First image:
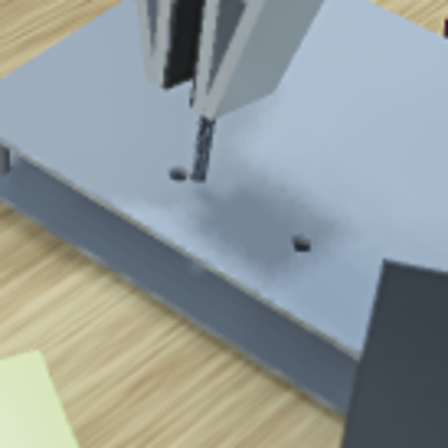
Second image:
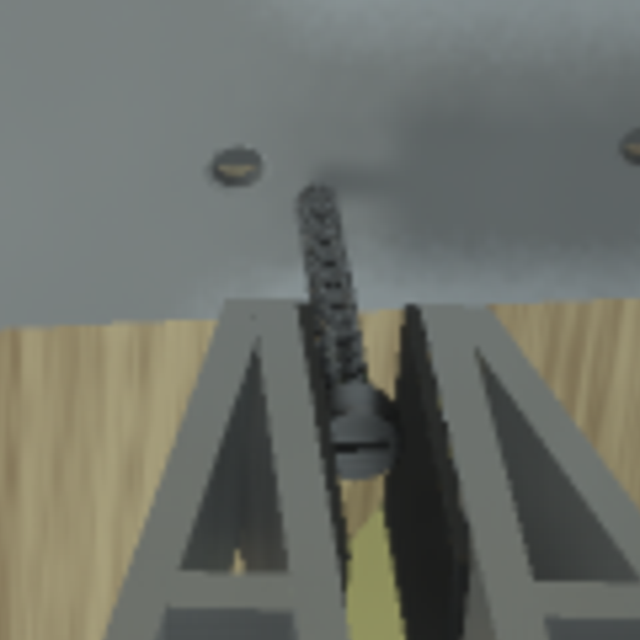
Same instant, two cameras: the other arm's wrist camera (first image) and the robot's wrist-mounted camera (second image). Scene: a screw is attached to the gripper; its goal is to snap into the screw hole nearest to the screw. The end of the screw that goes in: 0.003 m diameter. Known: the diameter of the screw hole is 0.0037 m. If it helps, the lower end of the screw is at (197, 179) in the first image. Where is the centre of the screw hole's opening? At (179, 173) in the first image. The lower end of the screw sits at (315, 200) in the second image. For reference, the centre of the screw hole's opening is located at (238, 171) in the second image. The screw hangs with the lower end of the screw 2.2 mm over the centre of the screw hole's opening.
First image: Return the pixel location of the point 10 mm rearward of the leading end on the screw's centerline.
(205, 133)

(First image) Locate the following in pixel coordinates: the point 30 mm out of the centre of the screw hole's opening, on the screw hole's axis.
(182, 40)

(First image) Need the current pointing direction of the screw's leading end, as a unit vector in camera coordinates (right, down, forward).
[-0.14, 0.73, 0.67]

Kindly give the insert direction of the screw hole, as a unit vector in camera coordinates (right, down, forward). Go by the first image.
[-0.04, 0.67, 0.74]

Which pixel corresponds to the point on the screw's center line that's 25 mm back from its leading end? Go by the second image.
(356, 444)

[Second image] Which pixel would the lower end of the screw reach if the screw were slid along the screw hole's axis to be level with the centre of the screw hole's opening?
(313, 178)

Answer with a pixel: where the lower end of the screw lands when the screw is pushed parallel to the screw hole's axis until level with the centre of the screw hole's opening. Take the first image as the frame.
(197, 188)

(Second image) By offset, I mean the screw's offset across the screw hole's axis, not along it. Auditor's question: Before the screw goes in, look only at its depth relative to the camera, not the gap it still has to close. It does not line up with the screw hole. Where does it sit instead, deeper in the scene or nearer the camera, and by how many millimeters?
Deeper in the scene, 1.2 mm

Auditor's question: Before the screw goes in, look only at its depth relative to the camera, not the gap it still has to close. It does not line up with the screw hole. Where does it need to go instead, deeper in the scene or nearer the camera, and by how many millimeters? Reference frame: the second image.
Nearer the camera, 1.2 mm

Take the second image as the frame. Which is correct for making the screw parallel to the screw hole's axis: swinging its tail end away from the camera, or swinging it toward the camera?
Away

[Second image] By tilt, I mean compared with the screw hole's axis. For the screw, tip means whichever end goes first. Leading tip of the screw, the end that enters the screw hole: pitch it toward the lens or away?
Toward the lens

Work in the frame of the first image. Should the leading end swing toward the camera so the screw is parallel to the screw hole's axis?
No

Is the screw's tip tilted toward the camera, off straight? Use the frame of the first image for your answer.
Yes.

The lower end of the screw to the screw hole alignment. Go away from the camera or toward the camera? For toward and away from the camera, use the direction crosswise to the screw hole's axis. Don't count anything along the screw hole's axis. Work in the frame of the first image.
Away

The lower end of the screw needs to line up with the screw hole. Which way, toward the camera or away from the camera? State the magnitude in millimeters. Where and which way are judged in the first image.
Away, 4.0 mm
